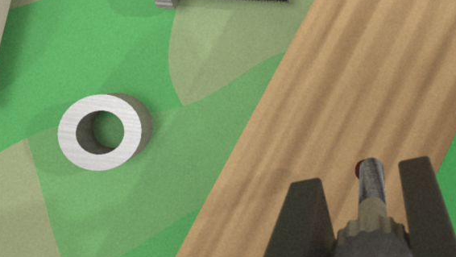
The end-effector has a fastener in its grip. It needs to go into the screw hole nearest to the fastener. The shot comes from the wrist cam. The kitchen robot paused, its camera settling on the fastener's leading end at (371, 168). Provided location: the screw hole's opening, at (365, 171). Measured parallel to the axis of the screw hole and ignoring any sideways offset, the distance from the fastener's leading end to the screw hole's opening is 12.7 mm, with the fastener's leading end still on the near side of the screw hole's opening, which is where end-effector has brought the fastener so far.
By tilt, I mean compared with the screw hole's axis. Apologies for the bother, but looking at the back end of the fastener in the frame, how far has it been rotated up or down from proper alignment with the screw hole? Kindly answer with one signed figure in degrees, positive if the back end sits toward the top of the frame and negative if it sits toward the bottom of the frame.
-19°
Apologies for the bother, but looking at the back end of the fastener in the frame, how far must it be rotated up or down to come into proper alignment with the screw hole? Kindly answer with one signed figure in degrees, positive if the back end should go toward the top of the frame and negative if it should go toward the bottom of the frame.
+19°
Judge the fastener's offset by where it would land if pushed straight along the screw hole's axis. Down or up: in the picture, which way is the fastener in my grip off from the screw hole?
up
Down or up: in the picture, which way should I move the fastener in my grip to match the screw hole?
down
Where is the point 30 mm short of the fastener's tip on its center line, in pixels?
(372, 237)
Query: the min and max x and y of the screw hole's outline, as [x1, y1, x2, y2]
[354, 159, 377, 183]
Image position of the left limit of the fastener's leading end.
(359, 168)
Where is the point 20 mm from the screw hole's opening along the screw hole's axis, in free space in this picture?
(361, 179)
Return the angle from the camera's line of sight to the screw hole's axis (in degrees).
6°
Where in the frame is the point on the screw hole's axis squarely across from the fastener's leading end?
(363, 176)
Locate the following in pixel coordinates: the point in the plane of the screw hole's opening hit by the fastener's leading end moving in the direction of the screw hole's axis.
(373, 163)
